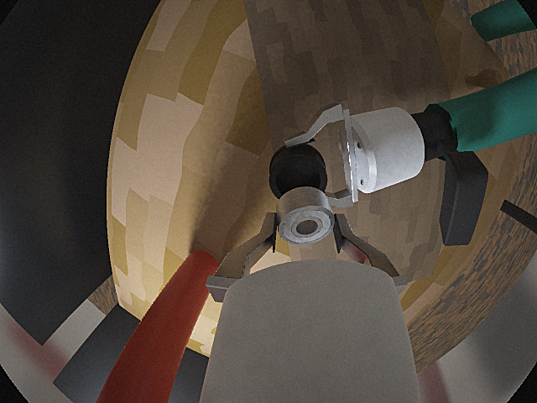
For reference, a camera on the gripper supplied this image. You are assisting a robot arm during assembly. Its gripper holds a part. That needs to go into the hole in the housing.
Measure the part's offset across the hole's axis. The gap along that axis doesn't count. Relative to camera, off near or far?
Far
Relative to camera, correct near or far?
Near
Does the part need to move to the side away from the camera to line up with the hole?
No
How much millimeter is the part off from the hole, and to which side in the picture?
1.3 mm to the right
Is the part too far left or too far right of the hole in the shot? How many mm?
Right, 1.3 mm
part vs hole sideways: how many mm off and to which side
1.3 mm, right
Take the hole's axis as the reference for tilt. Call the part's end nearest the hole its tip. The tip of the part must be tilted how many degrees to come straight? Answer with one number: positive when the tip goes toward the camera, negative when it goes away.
-6°
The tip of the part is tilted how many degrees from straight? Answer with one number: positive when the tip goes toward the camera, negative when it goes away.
+6°
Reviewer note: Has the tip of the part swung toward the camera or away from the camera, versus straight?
The tip has swung 6° toward the camera.
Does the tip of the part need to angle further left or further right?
Further right
